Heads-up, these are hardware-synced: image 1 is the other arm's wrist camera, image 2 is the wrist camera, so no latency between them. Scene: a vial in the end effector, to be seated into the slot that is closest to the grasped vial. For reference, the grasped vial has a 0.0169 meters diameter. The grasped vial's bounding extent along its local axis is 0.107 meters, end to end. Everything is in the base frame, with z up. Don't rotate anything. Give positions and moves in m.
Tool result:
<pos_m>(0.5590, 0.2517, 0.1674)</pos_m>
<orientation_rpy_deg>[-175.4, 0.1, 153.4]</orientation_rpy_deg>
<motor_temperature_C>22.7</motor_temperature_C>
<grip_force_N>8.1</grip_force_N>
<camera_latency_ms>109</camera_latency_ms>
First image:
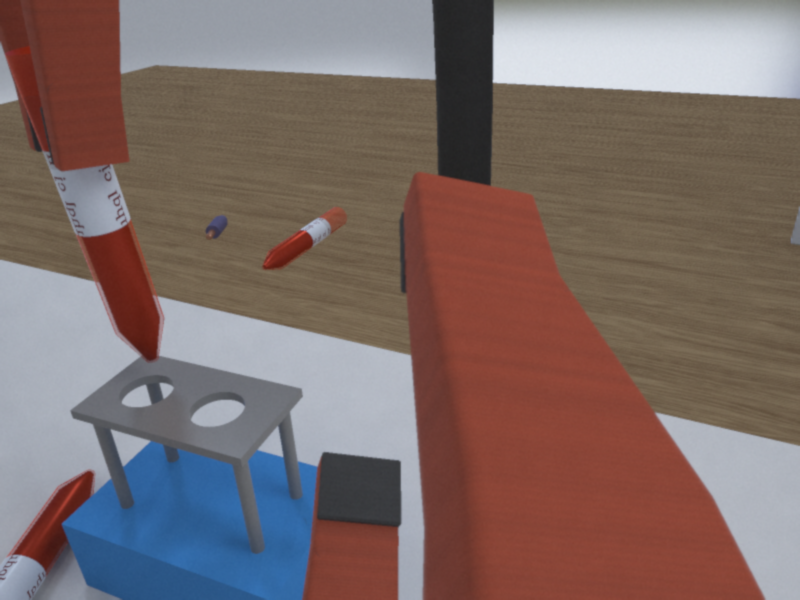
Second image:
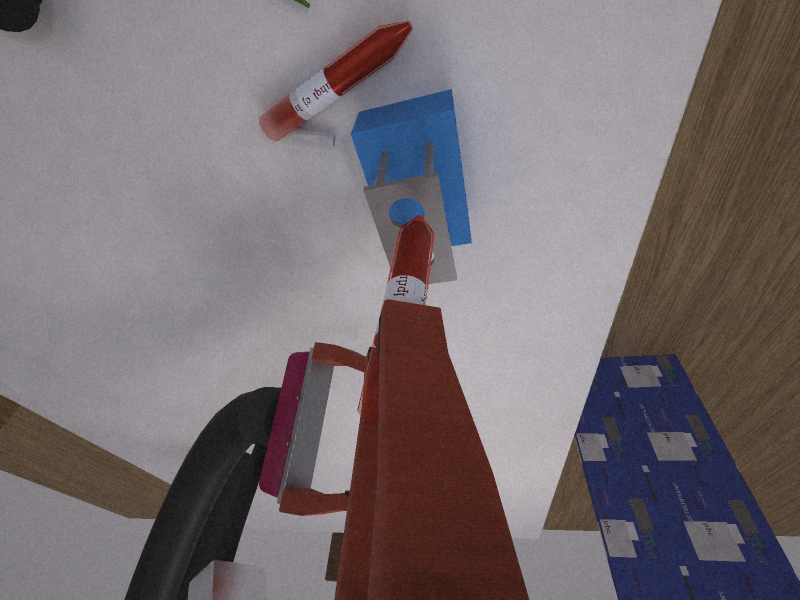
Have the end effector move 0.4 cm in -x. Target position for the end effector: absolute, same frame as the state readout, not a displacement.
(0.5550, 0.2517, 0.1674)
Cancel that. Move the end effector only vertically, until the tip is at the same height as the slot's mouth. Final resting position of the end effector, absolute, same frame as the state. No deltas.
(0.5590, 0.2517, 0.1591)
